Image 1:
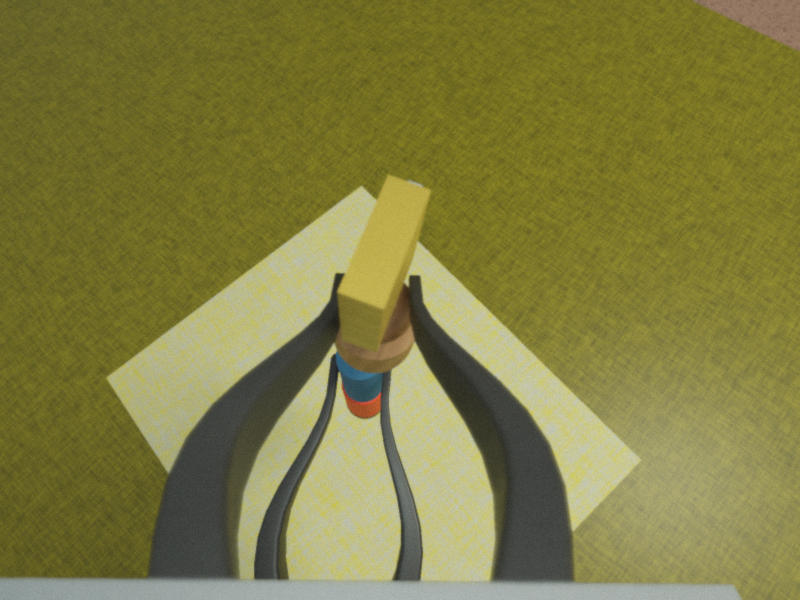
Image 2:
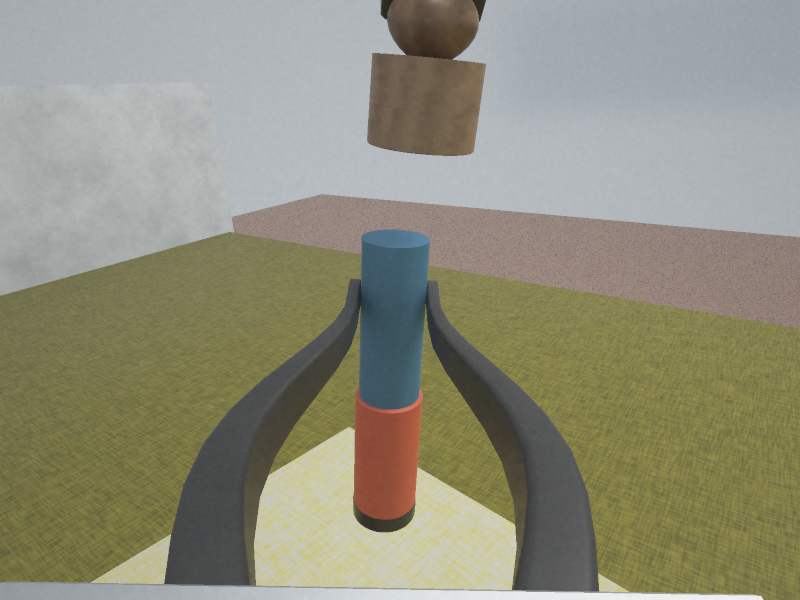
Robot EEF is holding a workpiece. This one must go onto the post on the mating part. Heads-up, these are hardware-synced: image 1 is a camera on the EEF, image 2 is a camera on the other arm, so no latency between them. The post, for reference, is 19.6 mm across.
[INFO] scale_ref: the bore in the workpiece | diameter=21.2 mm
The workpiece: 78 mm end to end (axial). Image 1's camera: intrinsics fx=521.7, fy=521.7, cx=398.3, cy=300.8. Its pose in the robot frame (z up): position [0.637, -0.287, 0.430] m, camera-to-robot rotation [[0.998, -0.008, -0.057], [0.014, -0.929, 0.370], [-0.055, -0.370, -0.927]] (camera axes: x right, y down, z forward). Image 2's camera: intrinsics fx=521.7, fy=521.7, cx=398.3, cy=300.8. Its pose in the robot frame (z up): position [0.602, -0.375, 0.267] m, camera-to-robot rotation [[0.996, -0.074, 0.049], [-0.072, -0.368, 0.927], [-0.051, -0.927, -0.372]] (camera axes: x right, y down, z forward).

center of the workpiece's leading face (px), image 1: (374, 333)
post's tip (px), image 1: (360, 355)
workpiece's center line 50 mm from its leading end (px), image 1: (380, 284)
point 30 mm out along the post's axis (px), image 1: (357, 333)
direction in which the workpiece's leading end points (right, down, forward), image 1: [-0.08, 0.32, 0.94]
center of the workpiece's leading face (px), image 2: (420, 146)
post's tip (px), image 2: (395, 238)
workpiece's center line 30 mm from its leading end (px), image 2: (432, 22)
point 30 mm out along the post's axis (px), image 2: (400, 128)
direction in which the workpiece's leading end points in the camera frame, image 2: [-0.09, 0.91, 0.41]
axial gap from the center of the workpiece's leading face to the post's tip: 25 mm
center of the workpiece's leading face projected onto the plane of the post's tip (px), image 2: (415, 237)
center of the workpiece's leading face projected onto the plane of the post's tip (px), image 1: (374, 351)

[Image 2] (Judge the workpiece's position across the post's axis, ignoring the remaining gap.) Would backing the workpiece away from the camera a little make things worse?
Yes

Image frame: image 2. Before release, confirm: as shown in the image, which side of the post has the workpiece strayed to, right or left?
Right

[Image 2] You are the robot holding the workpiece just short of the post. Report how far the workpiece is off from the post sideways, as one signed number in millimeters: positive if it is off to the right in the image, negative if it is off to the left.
+5 mm

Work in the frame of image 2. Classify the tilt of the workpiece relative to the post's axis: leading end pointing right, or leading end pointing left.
left

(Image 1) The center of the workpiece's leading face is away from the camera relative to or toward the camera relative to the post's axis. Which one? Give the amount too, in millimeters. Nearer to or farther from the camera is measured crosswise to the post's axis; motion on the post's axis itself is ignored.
away, 1 mm

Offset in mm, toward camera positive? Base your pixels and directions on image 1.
-1 mm

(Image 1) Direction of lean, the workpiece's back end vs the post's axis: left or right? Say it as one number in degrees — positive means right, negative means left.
+2.1

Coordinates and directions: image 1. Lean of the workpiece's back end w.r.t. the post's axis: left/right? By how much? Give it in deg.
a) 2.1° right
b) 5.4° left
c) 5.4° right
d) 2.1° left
a
